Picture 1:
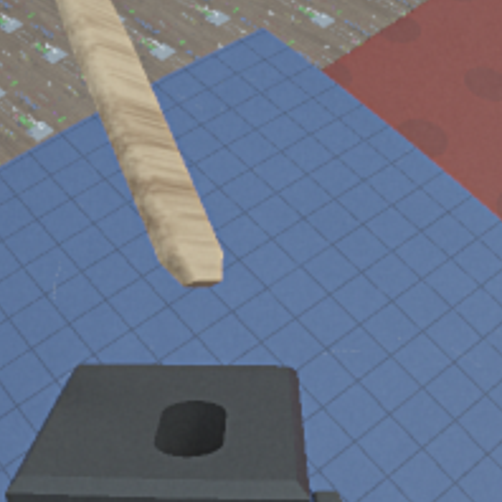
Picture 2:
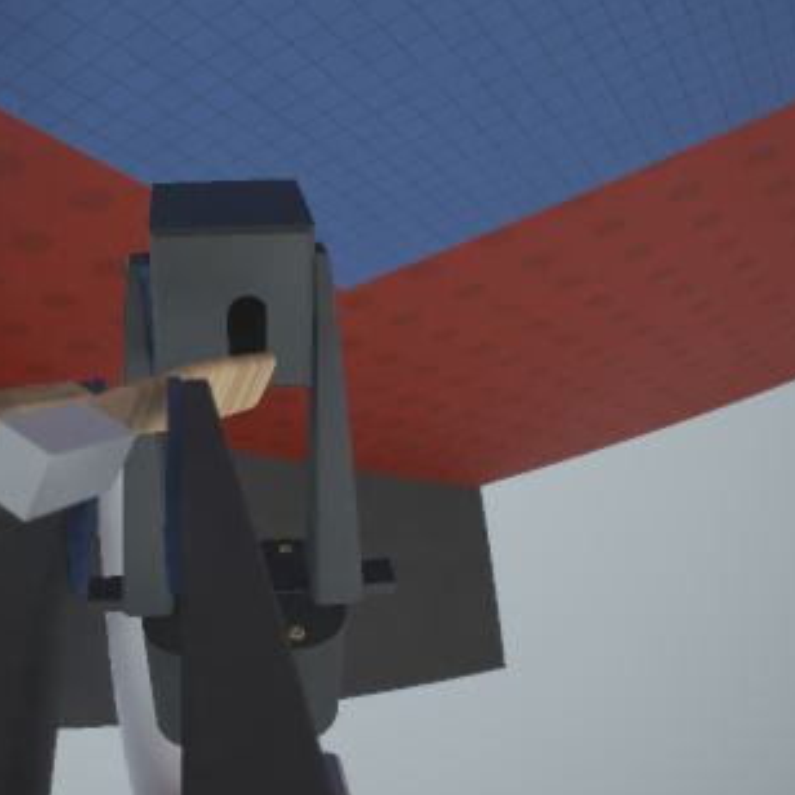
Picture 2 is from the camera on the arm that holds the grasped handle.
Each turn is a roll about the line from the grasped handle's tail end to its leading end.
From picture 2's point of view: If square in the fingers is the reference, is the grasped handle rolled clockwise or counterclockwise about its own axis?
clockwise
